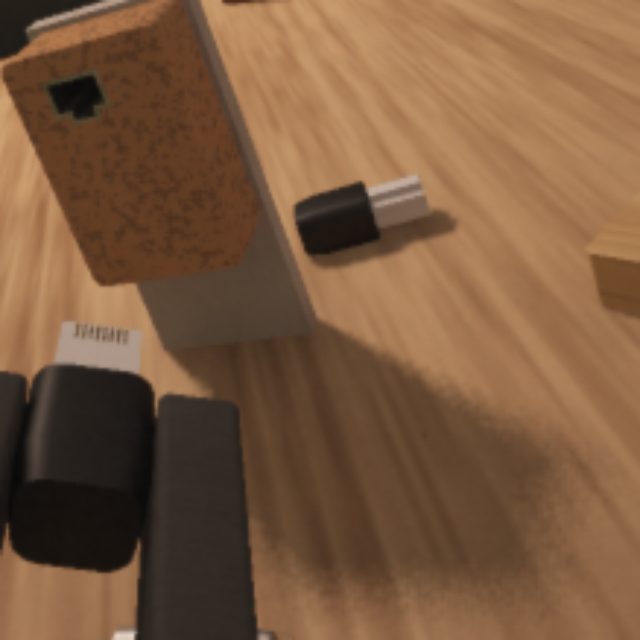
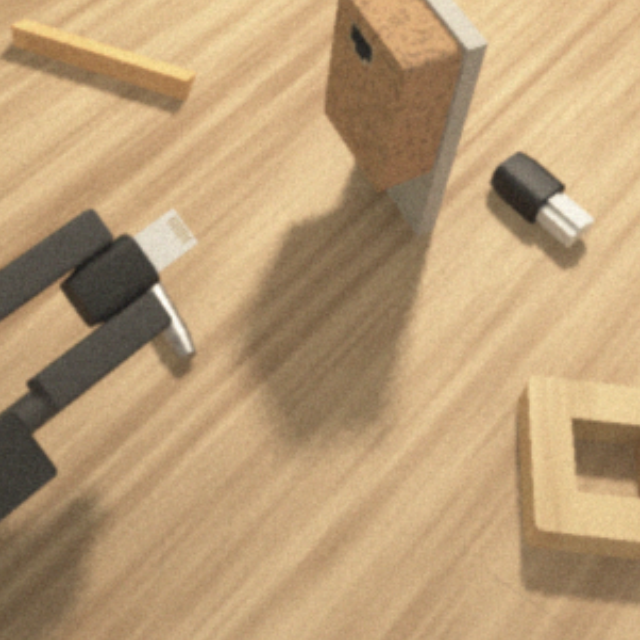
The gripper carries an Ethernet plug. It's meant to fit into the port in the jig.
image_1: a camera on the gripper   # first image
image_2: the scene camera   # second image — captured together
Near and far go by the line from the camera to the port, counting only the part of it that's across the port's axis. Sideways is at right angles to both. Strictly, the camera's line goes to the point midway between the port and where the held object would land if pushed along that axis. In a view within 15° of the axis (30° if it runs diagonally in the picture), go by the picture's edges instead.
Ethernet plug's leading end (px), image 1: [100, 343]
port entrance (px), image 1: [76, 94]
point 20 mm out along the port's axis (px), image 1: [38, 135]
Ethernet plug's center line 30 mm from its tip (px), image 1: [79, 489]
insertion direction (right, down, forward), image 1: [0.31, -0.44, 0.84]
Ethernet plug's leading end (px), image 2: [182, 227]
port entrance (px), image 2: [361, 43]
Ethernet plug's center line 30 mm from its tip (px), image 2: [95, 291]
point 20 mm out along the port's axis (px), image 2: [301, 63]
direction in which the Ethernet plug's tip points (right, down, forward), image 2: [0.73, -0.53, 0.44]
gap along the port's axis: 70.4 mm
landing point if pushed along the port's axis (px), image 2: [401, 145]
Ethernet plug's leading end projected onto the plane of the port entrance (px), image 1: [219, 134]

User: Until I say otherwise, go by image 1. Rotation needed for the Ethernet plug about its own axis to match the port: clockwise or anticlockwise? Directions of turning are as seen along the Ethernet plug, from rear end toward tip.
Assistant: anticlockwise

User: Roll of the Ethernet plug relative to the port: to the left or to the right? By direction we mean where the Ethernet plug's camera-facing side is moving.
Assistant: right

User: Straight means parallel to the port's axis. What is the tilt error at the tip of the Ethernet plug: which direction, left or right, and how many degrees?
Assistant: Left, 11°

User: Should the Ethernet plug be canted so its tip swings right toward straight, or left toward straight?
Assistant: Right

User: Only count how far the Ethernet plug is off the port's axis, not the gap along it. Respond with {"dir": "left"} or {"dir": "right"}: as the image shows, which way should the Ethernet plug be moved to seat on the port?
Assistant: {"dir": "left"}

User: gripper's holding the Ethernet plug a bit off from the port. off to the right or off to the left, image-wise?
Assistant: to the right

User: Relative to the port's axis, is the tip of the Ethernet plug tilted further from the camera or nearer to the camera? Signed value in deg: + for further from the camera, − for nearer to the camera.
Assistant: 14

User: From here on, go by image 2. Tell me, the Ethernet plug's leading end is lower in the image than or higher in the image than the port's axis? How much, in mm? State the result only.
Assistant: lower, 32.3 mm
